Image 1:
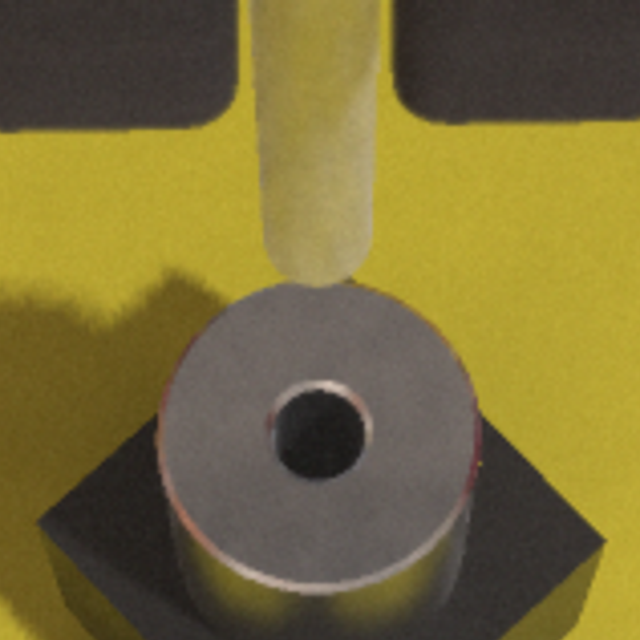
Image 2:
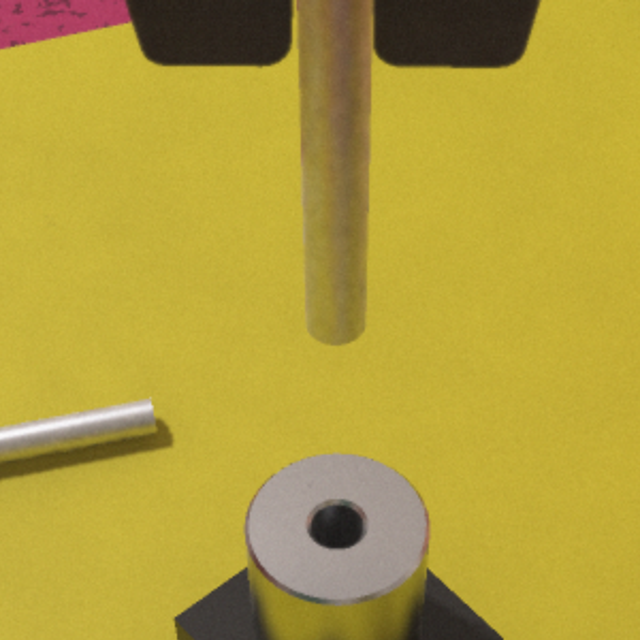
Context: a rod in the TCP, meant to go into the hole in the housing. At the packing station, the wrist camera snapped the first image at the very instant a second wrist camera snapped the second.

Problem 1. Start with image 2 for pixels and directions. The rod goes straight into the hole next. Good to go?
Yes. It's lined up and straight, so guide it straight in.
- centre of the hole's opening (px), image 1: (318, 432)
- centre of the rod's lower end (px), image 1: (317, 234)
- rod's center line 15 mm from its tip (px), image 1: (315, 86)
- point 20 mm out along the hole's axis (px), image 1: (317, 299)
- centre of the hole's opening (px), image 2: (337, 524)
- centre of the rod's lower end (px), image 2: (335, 322)
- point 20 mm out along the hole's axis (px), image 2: (336, 388)
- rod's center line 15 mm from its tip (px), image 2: (335, 180)
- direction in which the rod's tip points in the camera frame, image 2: [0.02, 0.58, 0.82]
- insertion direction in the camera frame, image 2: [0.02, 0.58, 0.82]
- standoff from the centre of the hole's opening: 28.1 mm
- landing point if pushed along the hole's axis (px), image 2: (336, 523)
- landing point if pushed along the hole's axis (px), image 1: (319, 433)
